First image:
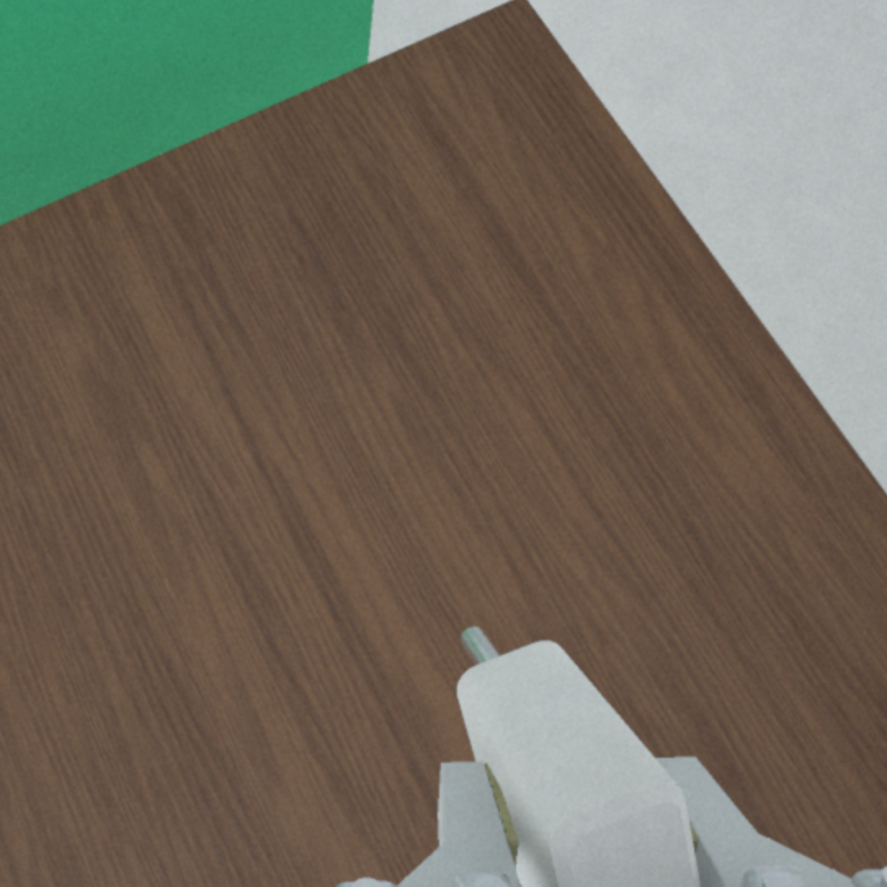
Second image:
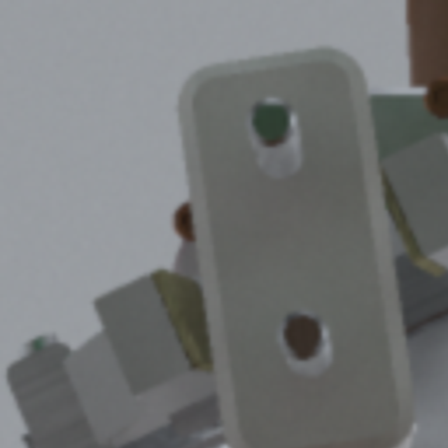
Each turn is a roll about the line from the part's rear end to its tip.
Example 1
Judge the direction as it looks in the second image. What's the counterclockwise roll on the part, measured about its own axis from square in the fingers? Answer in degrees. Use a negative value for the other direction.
-16.1

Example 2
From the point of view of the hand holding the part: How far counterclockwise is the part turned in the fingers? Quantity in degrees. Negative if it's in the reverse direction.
16.1
